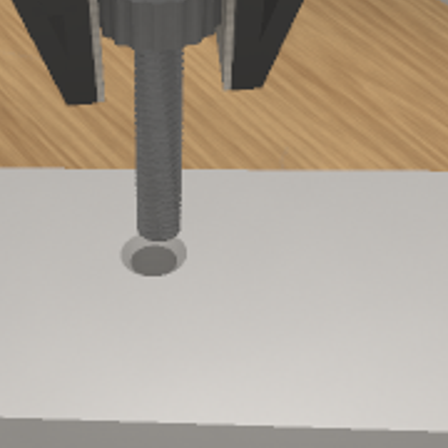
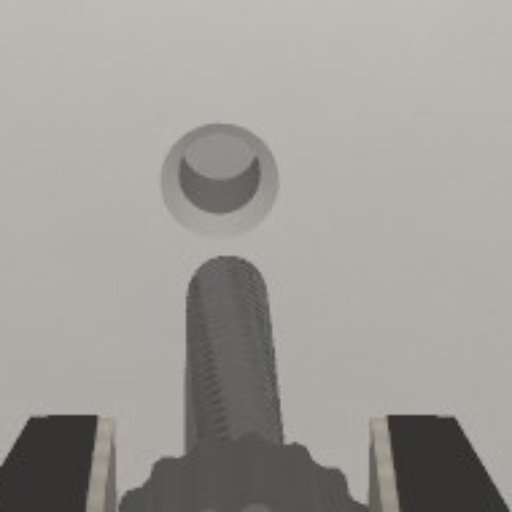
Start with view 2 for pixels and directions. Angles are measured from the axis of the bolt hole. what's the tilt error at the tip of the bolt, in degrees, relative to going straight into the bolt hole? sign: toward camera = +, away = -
-2.5°
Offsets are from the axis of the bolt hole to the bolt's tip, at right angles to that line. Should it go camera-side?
Yes.
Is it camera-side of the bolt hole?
No.
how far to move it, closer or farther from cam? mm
closer, 5 mm
